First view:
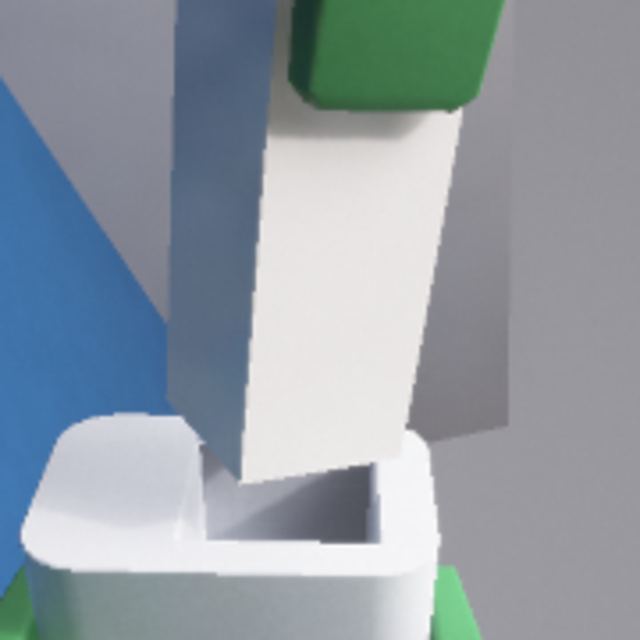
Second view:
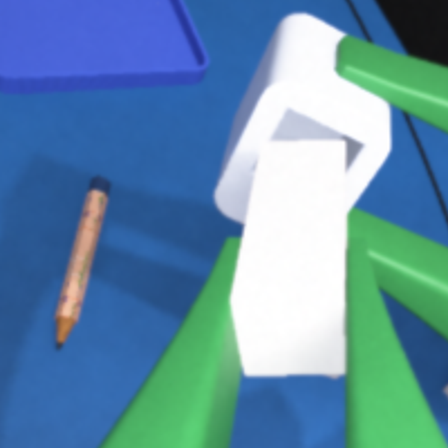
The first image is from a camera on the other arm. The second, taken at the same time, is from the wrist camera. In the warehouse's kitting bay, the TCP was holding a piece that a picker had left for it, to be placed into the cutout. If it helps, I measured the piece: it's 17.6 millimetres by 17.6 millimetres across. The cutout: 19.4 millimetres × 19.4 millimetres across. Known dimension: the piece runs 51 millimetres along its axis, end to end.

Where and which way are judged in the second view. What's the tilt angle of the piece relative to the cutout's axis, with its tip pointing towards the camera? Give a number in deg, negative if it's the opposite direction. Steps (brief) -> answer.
Tip at (305, 177)
50 mm back along its center line: (292, 333)
If it were straight, that would be at (285, 353)
The difference has a component of 19.2 px closer to the camera
At about 3.72 px/mm, that's 19.2 / 3.72 = 5.2 mm
Its tail end leans asin(5.2 / 50) = 6° that way, so its tip points farther from the camera
Answer: -6
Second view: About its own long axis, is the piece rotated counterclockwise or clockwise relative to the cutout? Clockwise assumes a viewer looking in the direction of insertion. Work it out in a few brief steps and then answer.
Across its tip, its midline runs from (266, 178) to (345, 177)
Matched to the cutout, that would run from (269, 160) to (340, 193)
So it's rolled about 30° counterclockwise
Answer: Counterclockwise
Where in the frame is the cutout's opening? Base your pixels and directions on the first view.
(282, 487)
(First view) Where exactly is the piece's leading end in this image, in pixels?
(281, 428)
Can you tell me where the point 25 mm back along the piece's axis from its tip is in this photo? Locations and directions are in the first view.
(307, 165)
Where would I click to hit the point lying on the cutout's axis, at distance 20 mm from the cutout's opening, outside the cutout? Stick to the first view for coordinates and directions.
(279, 300)
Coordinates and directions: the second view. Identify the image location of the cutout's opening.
(307, 159)
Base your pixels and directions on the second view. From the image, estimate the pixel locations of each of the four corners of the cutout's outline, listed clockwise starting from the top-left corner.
(286, 107), (365, 145), (326, 204), (252, 172)
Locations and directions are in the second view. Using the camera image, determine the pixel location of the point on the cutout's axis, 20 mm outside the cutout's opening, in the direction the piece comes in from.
(301, 215)
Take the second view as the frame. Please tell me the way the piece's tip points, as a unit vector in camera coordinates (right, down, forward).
[-0.01, -0.67, 0.74]
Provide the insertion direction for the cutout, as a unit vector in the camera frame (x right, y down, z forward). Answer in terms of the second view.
[0.02, -0.74, 0.67]
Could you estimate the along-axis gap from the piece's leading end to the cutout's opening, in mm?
6.9 mm
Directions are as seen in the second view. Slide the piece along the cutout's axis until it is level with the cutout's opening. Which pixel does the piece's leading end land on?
(308, 159)
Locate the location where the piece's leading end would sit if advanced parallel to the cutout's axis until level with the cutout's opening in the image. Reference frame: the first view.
(282, 487)
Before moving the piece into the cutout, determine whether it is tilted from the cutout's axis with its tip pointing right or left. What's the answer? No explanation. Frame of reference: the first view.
Left
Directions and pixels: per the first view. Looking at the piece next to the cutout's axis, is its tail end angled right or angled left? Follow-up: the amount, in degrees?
Right, 6 degrees
